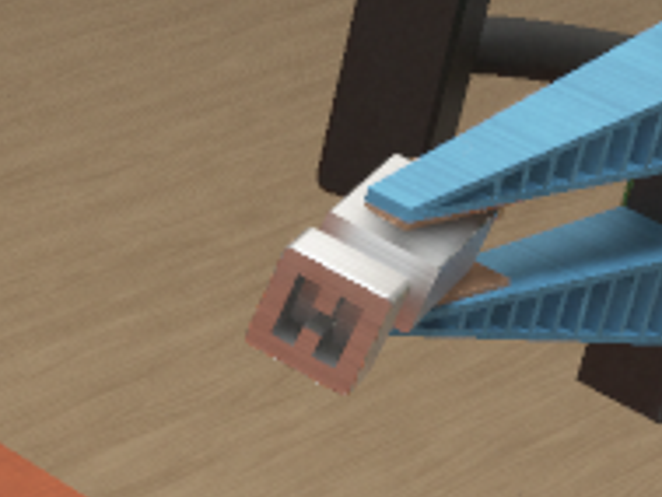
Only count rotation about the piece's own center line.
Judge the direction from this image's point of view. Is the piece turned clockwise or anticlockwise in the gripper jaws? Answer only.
clockwise

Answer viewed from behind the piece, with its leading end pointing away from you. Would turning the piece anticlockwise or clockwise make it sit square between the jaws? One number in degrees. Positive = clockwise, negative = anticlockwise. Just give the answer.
11

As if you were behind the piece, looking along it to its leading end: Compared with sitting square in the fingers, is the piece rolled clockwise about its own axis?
no

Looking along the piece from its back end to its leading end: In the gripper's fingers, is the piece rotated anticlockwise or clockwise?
anticlockwise
